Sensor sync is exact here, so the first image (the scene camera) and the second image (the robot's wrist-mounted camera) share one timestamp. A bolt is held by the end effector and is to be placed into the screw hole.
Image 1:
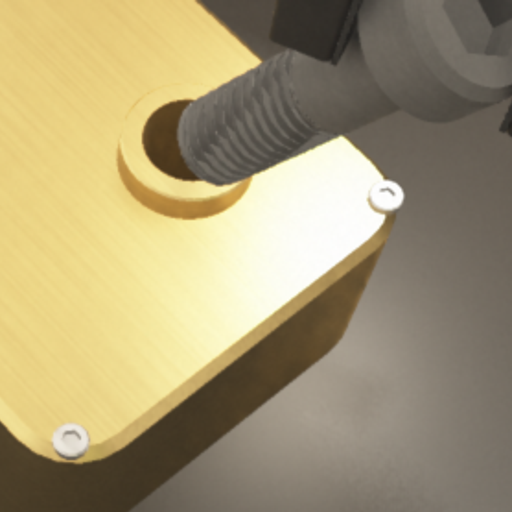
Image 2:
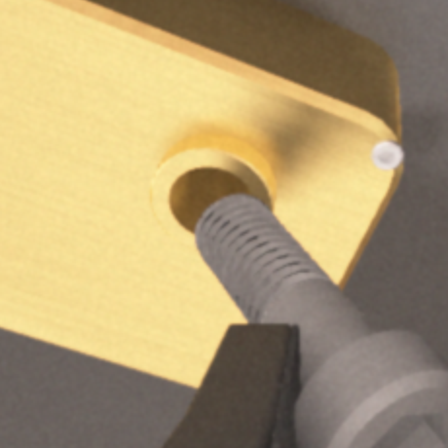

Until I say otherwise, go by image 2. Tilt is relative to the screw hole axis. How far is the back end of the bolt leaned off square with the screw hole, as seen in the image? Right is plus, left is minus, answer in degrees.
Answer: 29°
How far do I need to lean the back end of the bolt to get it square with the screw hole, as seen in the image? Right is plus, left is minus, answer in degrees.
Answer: -29°
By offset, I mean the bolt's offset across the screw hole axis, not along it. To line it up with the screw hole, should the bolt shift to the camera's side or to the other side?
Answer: the camera's side
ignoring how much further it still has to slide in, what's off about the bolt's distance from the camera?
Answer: it's too far
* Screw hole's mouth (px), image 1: (190, 139)
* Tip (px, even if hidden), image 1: (214, 142)
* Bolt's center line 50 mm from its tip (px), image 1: (421, 40)
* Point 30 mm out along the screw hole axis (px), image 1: (216, 30)
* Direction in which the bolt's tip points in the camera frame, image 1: [-0.43, 0.11, 0.89]
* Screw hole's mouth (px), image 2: (211, 204)
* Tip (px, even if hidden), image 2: (232, 228)
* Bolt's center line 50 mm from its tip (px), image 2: (363, 394)
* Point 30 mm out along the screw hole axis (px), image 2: (182, 301)
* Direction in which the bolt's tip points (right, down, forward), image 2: [-0.49, -0.51, 0.71]
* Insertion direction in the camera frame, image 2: [0.02, -0.58, 0.82]
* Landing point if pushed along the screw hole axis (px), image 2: (236, 213)
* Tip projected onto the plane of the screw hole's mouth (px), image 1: (209, 159)
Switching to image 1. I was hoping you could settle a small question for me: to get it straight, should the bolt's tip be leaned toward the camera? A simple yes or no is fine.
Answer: Yes
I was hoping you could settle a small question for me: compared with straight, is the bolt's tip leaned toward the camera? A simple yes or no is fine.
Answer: No
